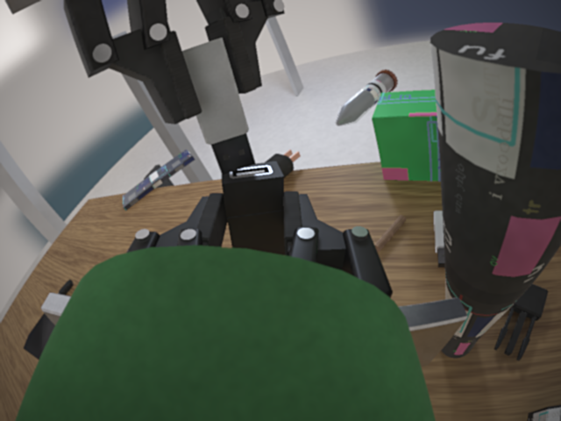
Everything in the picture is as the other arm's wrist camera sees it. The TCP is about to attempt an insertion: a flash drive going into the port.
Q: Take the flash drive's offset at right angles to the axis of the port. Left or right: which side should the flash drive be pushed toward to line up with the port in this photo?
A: right

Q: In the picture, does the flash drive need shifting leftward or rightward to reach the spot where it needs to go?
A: It needs shifting rightward.

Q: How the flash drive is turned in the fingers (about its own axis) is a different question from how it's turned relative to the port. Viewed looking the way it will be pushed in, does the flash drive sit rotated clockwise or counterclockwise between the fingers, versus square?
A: clockwise

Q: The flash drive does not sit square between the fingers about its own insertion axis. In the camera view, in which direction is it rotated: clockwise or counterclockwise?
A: Clockwise

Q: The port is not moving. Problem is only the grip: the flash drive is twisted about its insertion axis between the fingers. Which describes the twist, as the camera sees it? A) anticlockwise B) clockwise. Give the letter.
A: B

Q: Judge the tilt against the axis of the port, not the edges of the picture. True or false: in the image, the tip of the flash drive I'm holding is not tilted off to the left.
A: True
